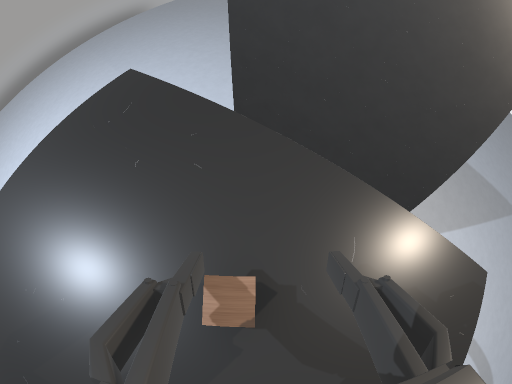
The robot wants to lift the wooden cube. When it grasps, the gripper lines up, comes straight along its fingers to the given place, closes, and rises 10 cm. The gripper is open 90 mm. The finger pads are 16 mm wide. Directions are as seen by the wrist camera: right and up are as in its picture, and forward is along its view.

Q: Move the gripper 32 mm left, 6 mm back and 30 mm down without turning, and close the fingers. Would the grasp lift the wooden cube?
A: Yes.

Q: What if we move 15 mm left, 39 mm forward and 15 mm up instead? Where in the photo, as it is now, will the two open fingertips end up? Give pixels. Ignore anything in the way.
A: (196, 231) and (298, 232)
